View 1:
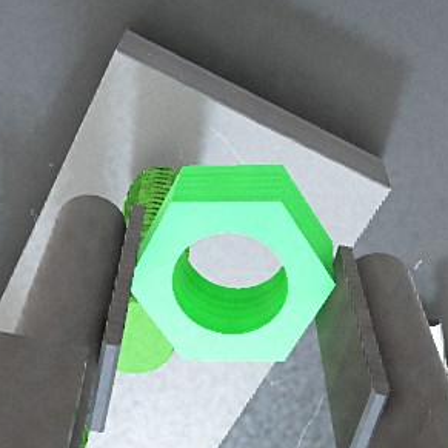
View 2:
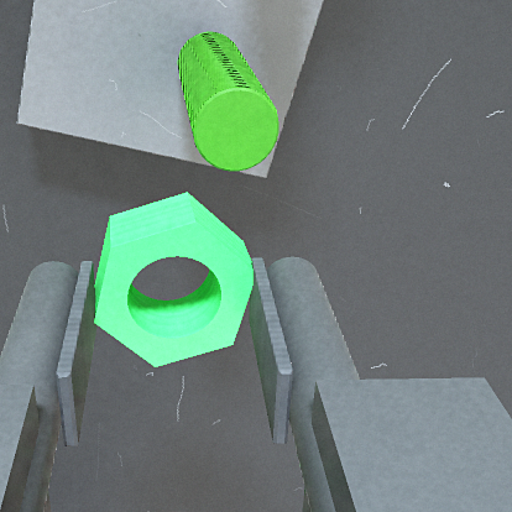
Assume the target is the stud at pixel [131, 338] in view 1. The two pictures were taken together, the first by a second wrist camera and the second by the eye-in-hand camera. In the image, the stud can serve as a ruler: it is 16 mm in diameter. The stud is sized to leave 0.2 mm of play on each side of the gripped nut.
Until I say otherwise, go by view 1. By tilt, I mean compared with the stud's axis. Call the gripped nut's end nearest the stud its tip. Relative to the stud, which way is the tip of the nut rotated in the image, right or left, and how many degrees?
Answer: Right, 3 degrees
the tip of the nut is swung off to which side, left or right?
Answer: right
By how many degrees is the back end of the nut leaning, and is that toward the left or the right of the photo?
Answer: 3°, toward the left.
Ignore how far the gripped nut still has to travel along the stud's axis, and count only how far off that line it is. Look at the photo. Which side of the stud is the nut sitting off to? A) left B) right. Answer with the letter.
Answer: B
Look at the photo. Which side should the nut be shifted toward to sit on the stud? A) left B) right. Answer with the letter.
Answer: A
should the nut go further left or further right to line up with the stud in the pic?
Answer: further left
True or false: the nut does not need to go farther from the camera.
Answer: False
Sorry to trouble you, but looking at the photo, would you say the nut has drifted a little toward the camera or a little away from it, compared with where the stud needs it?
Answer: toward
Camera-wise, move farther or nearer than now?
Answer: Farther
